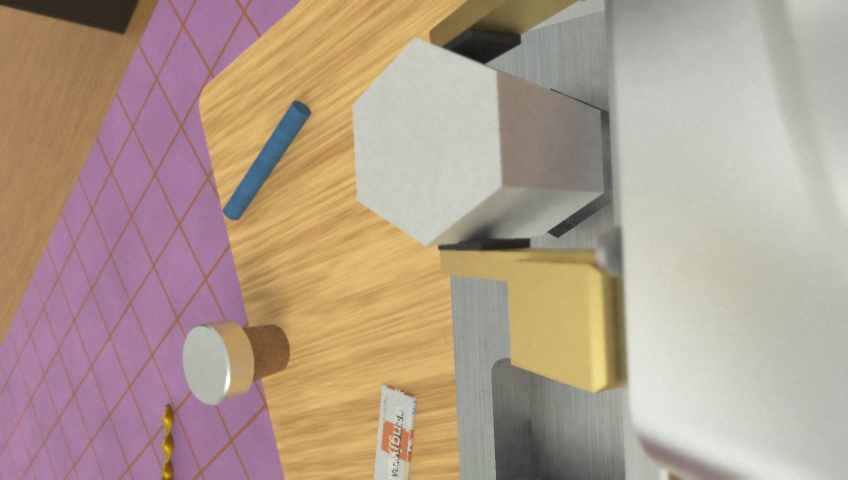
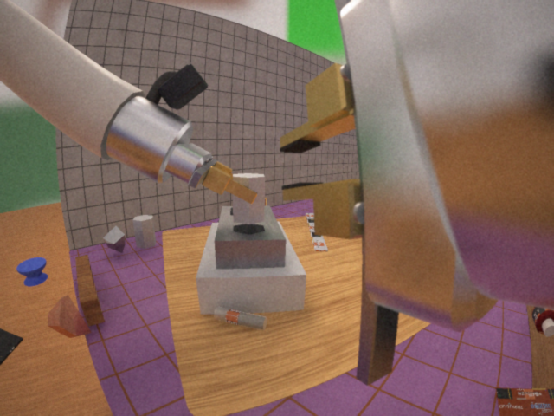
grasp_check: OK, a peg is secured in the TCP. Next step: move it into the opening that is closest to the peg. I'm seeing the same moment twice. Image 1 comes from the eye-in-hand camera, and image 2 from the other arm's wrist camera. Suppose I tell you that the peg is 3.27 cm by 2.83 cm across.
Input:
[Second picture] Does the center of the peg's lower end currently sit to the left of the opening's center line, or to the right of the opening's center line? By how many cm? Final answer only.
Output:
left, 0.02 cm

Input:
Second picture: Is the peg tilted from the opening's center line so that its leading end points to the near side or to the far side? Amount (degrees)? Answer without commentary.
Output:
0°

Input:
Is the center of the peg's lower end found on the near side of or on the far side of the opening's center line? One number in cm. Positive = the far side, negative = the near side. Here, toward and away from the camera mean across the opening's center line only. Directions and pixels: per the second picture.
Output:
-0.01

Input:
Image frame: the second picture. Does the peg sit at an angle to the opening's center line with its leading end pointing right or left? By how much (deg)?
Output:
0°
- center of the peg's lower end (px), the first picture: [537, 159]
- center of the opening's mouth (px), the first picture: [554, 163]
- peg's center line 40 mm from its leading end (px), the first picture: [424, 142]
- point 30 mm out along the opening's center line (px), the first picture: [485, 152]
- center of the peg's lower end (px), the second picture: [248, 219]
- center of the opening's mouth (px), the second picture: [248, 228]
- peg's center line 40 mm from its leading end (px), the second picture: [248, 176]
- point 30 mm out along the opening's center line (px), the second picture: [248, 197]
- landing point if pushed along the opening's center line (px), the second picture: [248, 228]
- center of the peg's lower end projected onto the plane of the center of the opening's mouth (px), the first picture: [555, 162]
